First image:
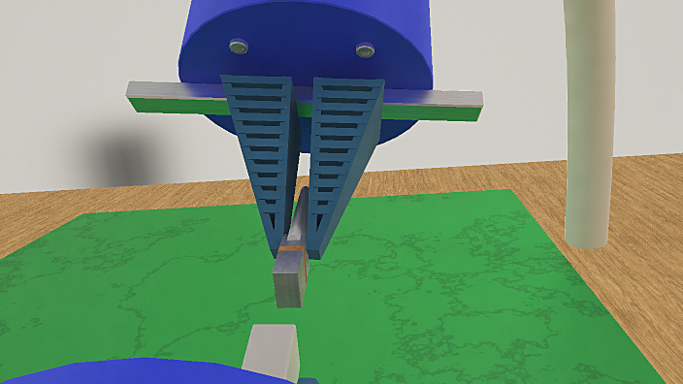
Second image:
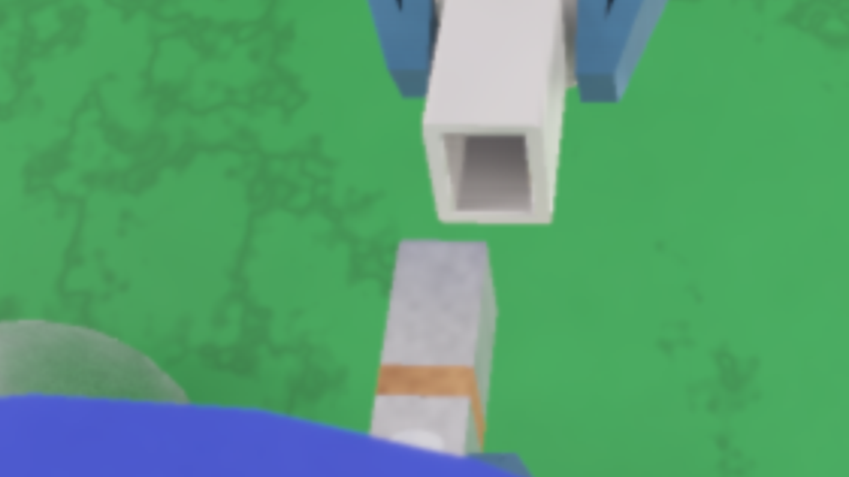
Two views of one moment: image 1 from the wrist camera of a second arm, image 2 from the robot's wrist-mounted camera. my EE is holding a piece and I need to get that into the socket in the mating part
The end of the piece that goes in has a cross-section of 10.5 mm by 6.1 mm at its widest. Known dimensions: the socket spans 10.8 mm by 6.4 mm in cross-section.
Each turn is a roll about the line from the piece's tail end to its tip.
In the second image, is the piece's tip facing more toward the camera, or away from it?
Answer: away
